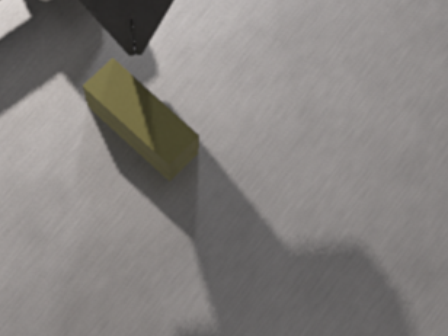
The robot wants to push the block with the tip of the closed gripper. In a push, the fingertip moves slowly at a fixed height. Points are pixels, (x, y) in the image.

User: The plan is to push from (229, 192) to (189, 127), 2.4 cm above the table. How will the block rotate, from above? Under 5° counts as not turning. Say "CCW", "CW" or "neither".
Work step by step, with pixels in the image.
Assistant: In the image, it goes mostly up.
The center of mass is at (141, 120). Projected to the push's height, it's at (140, 113).
The push's line passes right of the center of mass.
Pushing up, right of the center of mass, turns it counterclockwise.
Answer: CCW
